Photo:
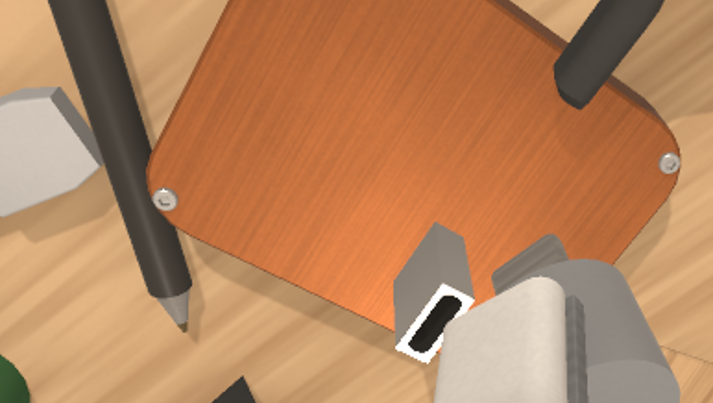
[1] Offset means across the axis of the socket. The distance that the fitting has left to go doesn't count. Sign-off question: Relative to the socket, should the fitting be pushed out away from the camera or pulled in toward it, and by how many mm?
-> Out away from the camera, 17 mm

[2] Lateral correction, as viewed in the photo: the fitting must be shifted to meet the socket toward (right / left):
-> Left

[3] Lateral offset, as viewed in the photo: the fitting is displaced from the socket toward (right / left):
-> Right

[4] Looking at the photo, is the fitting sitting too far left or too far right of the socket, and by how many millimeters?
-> Too far right, 17 mm

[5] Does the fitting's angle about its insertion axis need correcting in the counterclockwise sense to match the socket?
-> Yes.
